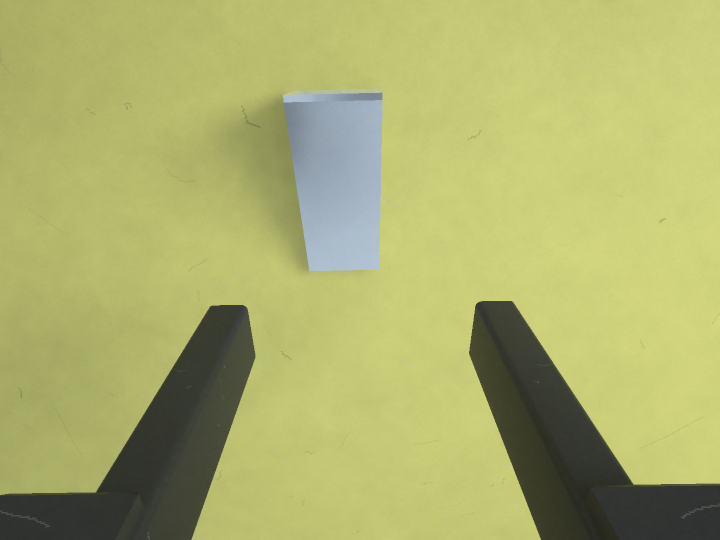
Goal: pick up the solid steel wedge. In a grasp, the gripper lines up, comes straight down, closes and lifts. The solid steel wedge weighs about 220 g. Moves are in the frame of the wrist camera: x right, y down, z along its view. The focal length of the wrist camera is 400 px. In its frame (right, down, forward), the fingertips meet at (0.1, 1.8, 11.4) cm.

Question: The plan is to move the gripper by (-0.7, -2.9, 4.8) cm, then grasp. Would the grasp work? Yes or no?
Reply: Yes

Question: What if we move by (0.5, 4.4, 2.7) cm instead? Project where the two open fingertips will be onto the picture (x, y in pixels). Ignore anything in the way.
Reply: (285, 444) and (463, 441)

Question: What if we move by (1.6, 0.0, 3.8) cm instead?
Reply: (319, 317) and (484, 315)
